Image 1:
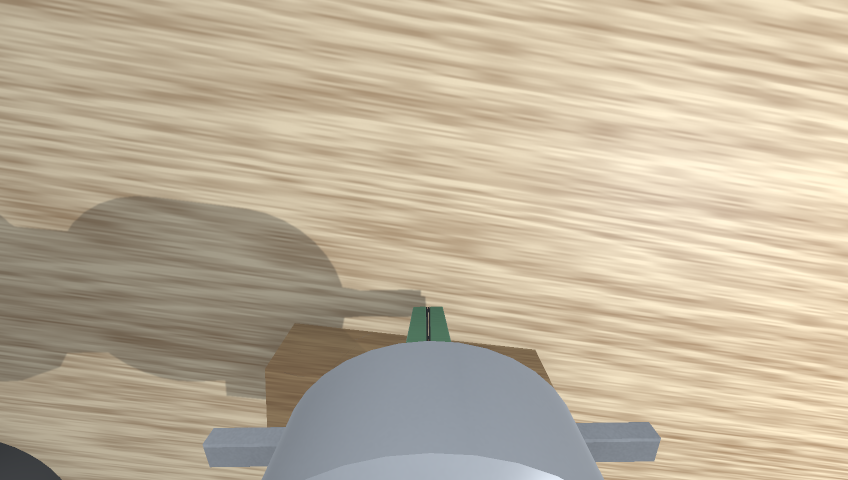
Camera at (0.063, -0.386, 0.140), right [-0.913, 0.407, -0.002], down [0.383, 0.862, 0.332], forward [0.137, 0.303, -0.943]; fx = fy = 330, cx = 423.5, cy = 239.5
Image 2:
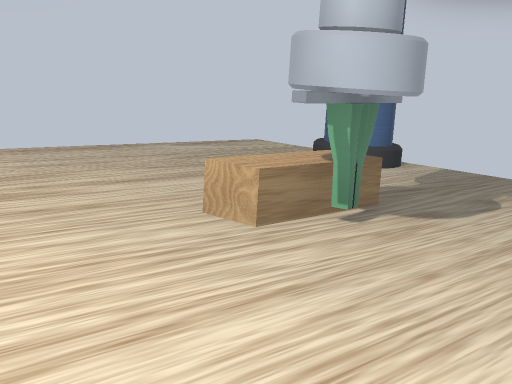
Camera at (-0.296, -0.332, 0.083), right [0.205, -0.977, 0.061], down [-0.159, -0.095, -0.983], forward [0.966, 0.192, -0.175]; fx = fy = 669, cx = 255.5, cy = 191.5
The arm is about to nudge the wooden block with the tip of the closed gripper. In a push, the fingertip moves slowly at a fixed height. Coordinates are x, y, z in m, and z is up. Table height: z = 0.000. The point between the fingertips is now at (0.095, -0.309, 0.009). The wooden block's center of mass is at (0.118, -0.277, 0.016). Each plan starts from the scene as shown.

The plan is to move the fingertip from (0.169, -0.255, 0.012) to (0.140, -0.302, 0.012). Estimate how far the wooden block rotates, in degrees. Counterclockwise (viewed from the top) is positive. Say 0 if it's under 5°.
-30

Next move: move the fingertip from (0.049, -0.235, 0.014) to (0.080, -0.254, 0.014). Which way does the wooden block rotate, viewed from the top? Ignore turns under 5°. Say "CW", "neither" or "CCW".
neither

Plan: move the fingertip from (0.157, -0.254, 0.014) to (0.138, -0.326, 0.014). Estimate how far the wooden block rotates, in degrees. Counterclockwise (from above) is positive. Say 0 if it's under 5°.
-44
